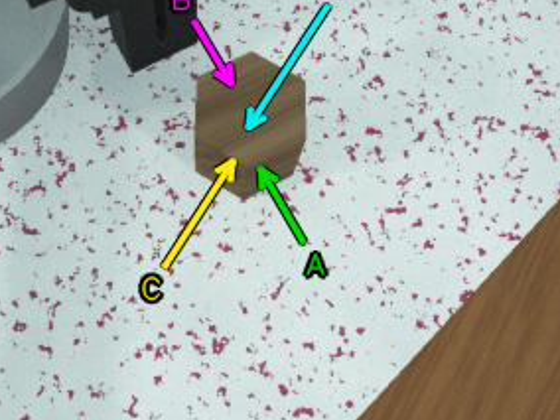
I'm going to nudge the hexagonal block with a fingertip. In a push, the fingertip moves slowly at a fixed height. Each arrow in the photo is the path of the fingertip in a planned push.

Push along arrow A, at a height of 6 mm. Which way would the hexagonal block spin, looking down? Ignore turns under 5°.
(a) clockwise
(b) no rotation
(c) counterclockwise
b
